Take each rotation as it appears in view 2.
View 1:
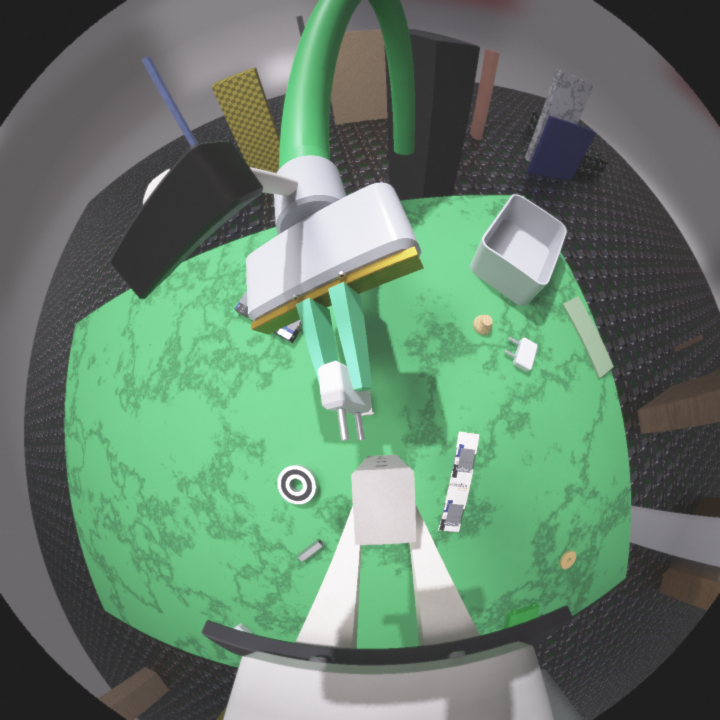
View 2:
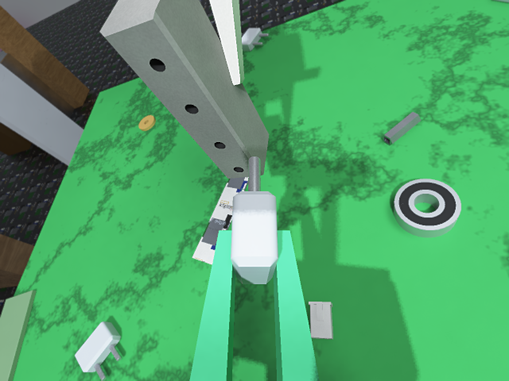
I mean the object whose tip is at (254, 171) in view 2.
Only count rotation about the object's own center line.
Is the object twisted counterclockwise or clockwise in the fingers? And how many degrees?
0 deg
